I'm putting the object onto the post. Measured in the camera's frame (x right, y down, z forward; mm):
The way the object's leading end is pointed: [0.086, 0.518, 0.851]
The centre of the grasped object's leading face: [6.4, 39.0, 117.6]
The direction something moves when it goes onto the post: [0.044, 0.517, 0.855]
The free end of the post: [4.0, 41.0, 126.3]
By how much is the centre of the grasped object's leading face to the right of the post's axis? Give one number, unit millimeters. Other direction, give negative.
3
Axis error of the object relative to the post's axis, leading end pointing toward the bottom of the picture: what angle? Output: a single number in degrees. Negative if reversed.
0
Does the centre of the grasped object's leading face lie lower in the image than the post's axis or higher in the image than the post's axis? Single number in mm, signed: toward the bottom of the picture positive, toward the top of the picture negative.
3
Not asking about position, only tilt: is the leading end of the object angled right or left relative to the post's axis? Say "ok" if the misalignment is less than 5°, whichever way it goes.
ok
